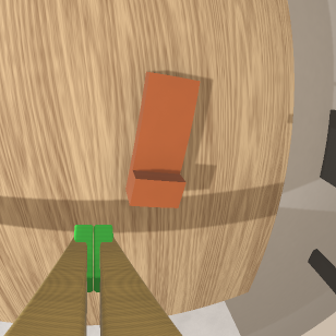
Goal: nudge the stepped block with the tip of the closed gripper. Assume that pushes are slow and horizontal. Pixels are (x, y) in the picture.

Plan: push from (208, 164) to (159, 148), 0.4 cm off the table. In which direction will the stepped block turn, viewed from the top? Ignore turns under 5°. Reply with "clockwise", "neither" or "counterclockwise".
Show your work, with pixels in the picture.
In the picture, it goes mostly left.
The center of mass is at (160, 150).
The push's line passes through the center of mass.
Pushing left, through the center of mass, slides it with almost no turn.
Answer: neither
